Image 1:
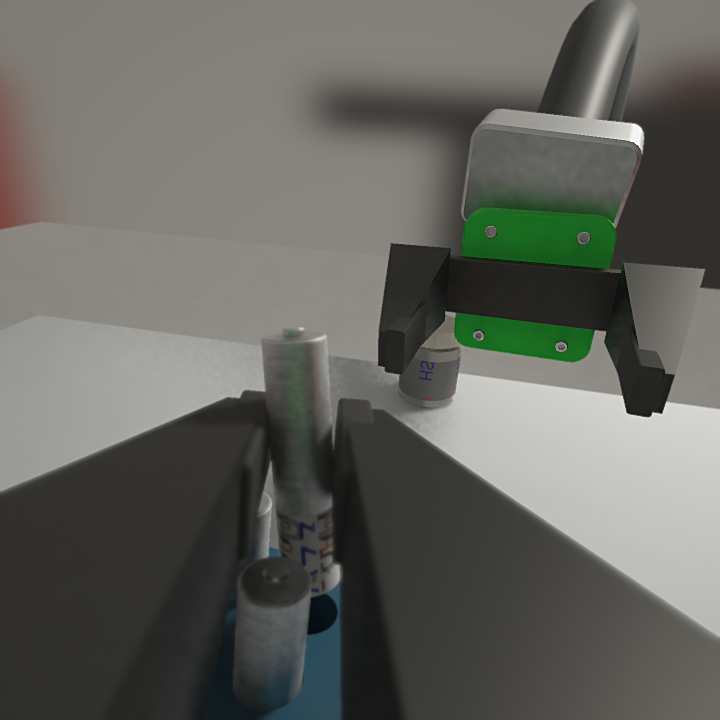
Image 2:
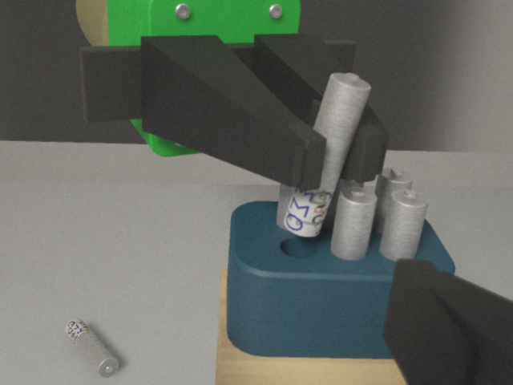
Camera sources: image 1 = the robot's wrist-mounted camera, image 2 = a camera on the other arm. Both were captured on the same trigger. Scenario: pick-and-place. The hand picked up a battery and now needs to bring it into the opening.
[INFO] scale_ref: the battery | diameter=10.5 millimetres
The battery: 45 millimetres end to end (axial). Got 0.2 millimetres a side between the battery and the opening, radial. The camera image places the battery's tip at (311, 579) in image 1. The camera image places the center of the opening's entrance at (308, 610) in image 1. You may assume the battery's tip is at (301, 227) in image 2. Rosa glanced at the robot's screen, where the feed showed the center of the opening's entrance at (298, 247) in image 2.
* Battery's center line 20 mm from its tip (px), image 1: (303, 474)
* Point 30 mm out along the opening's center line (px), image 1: (322, 462)
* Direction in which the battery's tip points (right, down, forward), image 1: [0.04, 0.98, 0.19]
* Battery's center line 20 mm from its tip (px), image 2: (322, 165)
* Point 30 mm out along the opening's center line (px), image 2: (311, 152)
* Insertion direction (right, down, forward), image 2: [-0.08, 0.88, 0.46]
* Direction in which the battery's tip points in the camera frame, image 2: [-0.25, 0.85, 0.46]
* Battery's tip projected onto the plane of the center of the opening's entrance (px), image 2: (298, 247)
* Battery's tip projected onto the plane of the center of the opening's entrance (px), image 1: (308, 610)

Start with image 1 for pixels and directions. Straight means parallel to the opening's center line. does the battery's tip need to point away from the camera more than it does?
yes

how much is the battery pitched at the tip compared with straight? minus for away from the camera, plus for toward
+5°

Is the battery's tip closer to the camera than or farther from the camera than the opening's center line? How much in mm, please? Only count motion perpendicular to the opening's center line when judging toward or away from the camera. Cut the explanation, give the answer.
0 mm

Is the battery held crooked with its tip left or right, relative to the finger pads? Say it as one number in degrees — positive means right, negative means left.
+9

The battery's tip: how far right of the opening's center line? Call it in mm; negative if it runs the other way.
0

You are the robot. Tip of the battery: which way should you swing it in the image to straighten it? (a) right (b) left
b

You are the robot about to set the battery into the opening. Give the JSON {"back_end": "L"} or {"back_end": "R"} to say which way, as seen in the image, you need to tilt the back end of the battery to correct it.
{"back_end": "R"}
